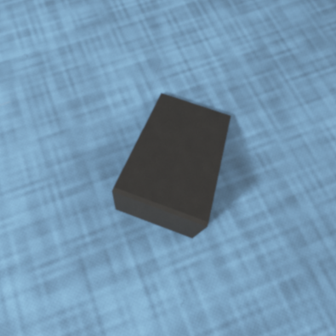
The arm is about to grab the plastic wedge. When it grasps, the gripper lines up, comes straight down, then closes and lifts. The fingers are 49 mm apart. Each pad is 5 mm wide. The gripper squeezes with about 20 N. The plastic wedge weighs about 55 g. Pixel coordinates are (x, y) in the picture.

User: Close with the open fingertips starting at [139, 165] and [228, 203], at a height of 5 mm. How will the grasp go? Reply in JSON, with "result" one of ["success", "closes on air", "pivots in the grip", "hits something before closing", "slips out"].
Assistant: {"result": "hits something before closing"}
